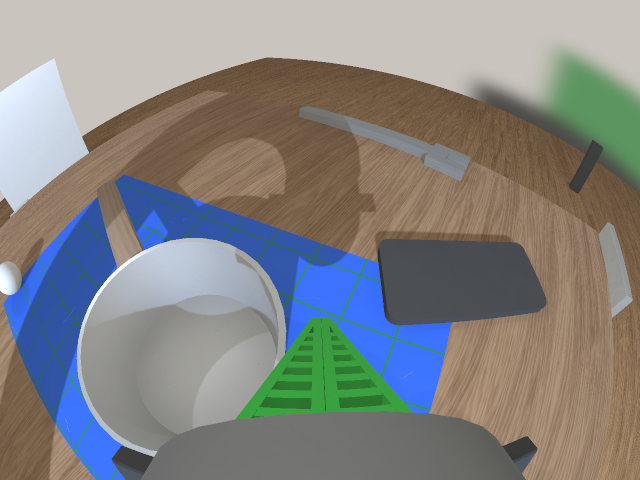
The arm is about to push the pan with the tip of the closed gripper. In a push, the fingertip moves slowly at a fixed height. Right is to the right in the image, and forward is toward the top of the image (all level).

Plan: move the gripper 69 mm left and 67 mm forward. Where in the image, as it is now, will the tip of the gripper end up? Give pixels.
(217, 227)

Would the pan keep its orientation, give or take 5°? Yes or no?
No

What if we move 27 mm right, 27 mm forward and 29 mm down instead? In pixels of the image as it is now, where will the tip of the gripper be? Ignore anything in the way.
(363, 301)

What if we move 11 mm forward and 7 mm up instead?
(321, 297)
